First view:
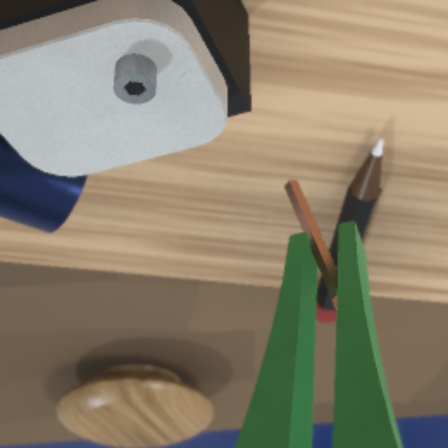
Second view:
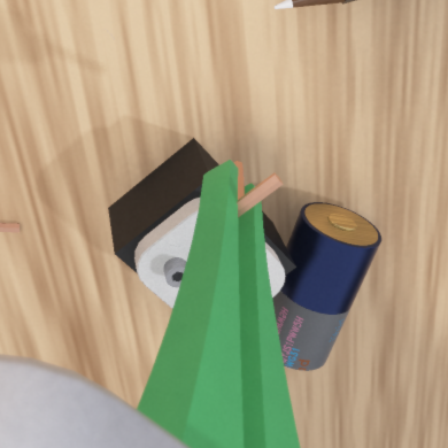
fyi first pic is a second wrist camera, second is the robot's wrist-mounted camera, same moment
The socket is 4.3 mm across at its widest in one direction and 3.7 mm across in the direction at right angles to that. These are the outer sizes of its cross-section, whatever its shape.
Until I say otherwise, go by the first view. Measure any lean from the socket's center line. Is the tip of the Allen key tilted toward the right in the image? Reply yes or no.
no
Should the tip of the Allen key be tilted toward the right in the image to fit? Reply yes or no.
yes
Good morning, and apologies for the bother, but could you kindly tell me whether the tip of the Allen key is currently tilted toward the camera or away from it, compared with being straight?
Away
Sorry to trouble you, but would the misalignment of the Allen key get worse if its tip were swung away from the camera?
Yes
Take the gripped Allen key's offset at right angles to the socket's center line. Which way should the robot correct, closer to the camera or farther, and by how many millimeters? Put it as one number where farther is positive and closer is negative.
-29.7 mm
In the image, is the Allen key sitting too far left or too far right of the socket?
Right
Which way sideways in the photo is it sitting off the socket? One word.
right
